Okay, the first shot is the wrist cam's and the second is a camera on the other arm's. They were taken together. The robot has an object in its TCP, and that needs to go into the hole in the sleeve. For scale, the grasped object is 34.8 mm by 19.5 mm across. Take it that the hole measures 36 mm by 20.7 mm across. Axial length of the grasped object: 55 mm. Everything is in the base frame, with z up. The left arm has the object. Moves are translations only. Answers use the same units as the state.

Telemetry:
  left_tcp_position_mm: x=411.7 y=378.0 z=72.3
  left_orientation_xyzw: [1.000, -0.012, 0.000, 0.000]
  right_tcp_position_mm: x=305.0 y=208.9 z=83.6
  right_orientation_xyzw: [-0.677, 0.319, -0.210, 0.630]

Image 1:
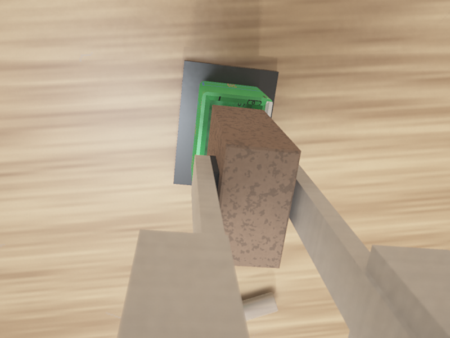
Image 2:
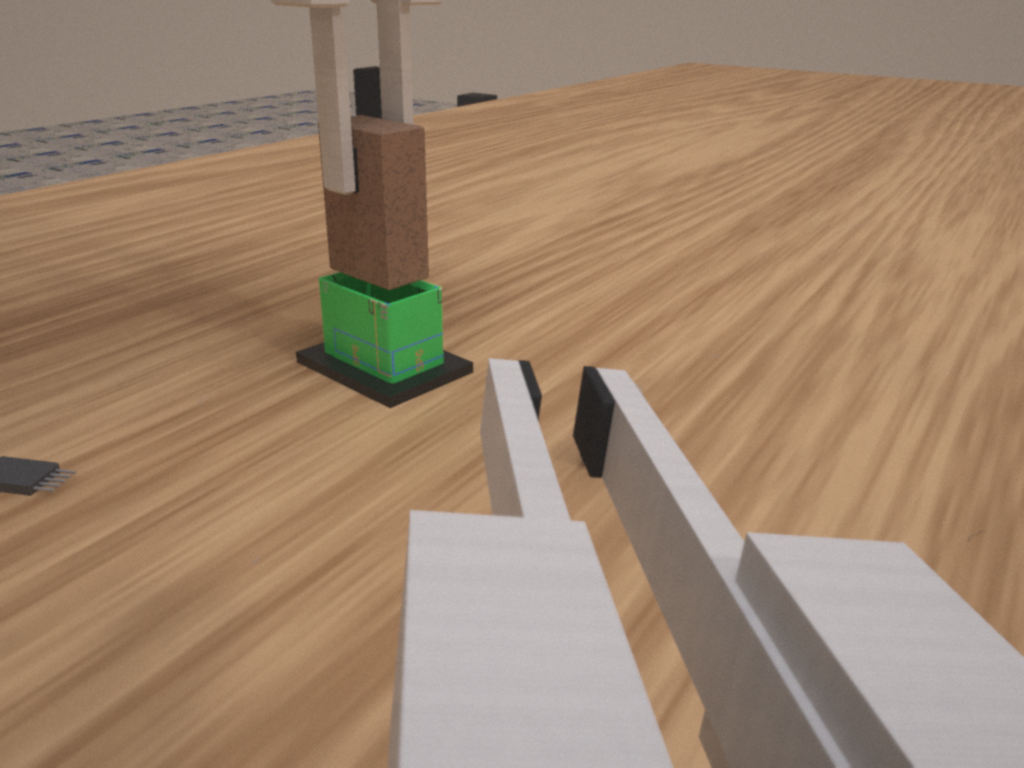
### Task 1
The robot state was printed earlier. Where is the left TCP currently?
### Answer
x=411.7 y=378.0 z=72.3
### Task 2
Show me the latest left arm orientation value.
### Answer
[1.000, -0.012, 0.000, 0.000]
